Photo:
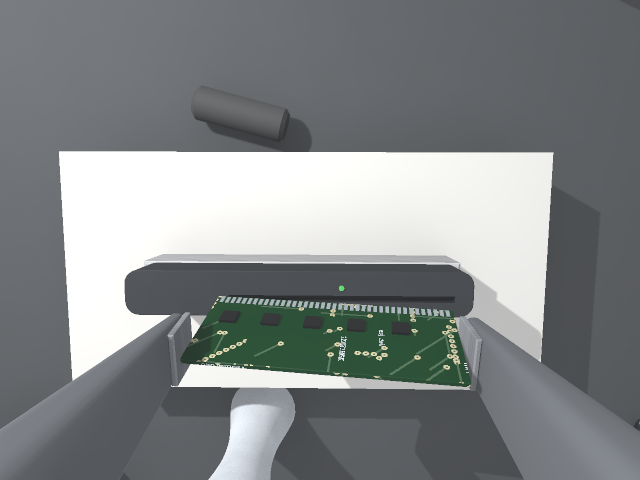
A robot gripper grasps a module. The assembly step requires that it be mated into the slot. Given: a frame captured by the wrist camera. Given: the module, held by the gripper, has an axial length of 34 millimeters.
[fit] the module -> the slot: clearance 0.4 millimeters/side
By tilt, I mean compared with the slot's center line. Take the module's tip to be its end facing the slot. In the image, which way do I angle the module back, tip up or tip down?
Tip down

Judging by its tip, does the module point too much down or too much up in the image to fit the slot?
up

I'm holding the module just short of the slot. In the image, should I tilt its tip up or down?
Down

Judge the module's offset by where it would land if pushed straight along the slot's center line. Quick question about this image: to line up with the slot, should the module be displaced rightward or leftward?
It should be displaced rightward.

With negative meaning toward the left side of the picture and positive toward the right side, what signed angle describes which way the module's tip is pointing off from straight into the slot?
+6.8°

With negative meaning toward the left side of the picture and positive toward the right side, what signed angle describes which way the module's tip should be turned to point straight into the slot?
-6.8°
